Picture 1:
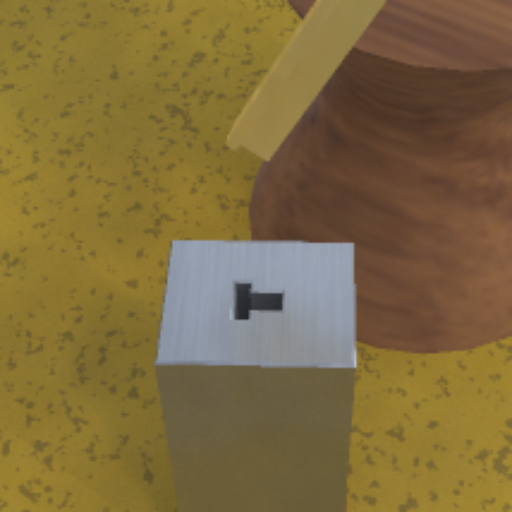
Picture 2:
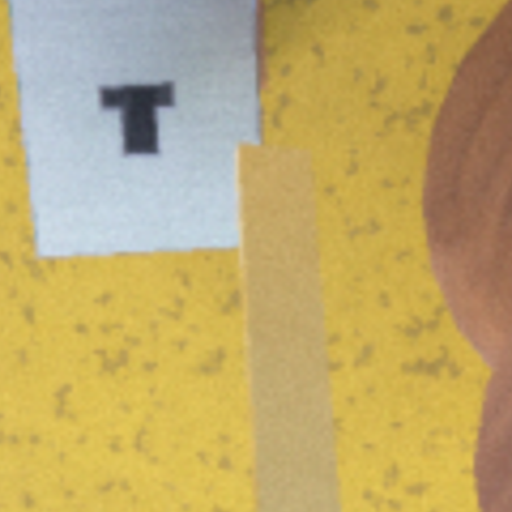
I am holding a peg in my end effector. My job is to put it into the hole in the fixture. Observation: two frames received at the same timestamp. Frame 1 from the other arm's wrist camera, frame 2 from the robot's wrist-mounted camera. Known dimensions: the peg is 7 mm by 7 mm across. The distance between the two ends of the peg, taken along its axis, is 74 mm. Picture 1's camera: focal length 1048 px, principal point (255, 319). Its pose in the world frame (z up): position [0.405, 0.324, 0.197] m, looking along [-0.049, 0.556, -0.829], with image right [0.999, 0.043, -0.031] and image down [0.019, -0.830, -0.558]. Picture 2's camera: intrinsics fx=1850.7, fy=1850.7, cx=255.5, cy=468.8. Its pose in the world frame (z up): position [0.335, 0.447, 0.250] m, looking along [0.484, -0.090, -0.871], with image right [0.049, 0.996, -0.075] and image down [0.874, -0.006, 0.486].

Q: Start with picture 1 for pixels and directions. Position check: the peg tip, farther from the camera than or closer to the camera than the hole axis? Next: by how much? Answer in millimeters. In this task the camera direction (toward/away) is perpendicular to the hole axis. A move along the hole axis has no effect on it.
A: farther, 13 mm
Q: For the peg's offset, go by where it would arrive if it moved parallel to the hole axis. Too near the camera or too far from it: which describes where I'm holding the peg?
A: Too far from it.
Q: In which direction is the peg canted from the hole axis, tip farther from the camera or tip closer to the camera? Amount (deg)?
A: farther, 1.9 degrees
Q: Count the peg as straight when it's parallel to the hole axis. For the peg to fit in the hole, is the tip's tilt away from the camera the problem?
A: Yes
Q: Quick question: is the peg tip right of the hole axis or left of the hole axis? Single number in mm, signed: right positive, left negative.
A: 0
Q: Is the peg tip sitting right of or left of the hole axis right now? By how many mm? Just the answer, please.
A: 0 mm
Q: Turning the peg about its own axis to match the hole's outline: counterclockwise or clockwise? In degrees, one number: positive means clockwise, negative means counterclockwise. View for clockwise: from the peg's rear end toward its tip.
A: -13.2
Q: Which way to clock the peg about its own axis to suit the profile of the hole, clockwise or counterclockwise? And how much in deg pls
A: counterclockwise, 13.2 degrees
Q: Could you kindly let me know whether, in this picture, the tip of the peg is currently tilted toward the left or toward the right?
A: The tip is tilted toward the left.
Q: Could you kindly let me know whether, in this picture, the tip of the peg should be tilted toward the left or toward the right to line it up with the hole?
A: The tip should be tilted toward the right.
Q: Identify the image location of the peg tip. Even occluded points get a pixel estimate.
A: (249, 144)
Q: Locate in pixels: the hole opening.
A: (258, 300)
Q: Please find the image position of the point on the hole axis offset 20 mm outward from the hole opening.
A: (254, 208)
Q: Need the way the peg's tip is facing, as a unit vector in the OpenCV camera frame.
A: [-0.47, 0.55, 0.69]
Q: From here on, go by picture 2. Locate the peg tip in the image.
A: (266, 168)
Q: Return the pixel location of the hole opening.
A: (139, 120)
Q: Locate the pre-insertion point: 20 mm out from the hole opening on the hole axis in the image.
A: (131, 186)
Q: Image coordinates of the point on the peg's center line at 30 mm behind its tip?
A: (284, 431)
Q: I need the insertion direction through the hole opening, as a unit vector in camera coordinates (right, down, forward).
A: [-0.02, -0.48, 0.88]
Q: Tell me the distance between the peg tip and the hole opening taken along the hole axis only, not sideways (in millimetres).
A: 20 mm
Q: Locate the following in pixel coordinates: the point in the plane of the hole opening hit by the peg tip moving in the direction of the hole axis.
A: (261, 102)
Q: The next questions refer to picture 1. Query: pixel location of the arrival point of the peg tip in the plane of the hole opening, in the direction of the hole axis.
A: (253, 239)
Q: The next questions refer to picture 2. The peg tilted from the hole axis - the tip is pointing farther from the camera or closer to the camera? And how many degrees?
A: closer, 29.6 degrees
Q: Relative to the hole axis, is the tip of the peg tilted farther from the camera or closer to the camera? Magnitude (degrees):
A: closer, 29.6 degrees
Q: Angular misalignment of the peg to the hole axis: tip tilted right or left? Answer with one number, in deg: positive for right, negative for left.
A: -3.0
